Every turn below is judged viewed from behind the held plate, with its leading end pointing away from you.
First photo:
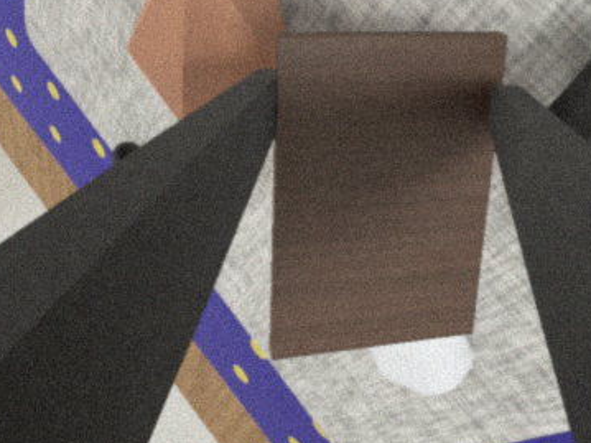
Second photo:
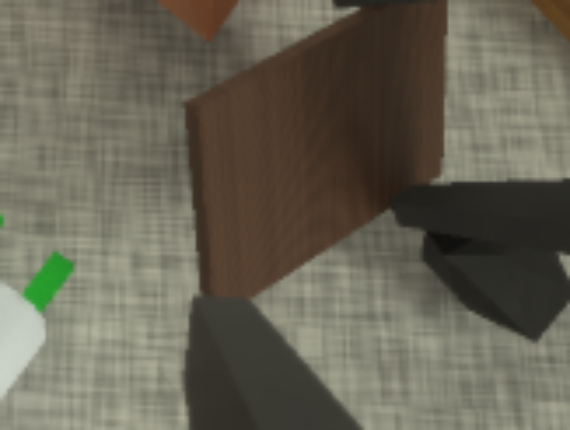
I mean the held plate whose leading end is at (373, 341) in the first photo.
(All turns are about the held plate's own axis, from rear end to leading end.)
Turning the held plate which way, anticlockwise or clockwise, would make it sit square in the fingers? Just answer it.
Clockwise
